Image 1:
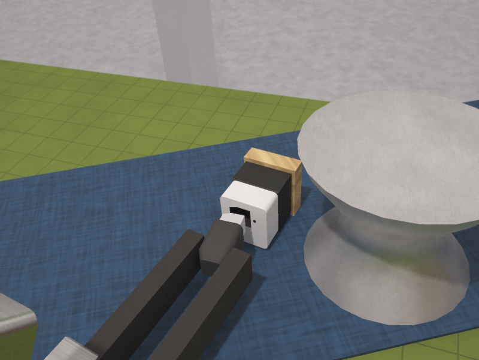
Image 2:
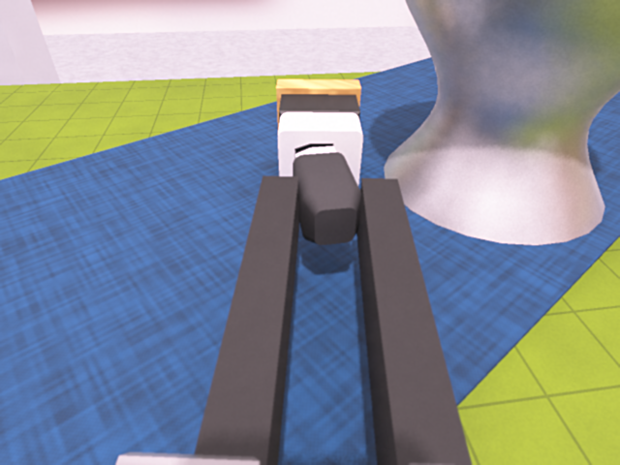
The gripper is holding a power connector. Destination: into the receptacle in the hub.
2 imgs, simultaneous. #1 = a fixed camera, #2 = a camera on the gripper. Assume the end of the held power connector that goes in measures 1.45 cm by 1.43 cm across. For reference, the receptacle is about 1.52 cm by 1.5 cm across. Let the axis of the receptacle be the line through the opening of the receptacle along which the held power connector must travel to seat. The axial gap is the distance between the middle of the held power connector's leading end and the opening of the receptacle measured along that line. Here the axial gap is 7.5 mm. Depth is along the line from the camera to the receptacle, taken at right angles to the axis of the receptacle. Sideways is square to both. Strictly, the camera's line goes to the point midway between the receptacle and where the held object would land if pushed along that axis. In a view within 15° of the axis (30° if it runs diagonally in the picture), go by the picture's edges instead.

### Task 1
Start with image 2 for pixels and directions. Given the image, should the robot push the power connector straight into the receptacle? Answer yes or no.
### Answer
No. Tilt the power connector's rear end 9 degrees to the left, pivoting on its leading end. Shift the power connector 2.4 mm further from the camera. Then guide it straight in.
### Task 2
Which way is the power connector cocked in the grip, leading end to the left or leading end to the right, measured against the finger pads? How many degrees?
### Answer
Left, 11 degrees
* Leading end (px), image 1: x=234, y=221
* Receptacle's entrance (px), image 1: x=240, y=216
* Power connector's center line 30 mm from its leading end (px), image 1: x=217, y=257
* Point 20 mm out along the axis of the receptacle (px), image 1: x=224, y=237
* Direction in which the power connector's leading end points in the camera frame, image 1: [0.33, -0.64, 0.70]
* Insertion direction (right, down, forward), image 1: [0.47, -0.59, 0.65]
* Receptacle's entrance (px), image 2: x=313, y=160
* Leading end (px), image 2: x=314, y=164
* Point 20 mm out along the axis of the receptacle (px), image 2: x=314, y=187
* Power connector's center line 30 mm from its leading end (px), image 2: x=329, y=210
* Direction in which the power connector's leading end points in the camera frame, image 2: [-0.16, -0.63, 0.76]
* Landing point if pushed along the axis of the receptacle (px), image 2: x=313, y=155
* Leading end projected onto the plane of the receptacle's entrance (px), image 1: x=240, y=213
